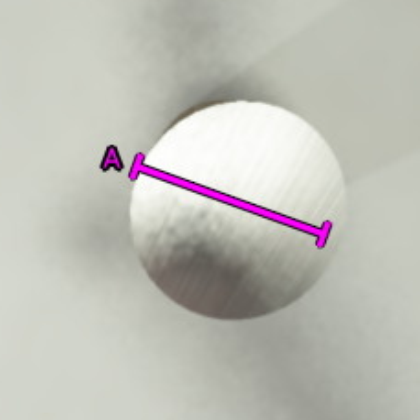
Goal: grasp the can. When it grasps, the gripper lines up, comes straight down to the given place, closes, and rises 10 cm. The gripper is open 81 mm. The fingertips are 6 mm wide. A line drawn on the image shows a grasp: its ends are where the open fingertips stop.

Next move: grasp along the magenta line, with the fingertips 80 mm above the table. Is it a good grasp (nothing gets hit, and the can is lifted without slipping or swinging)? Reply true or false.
true
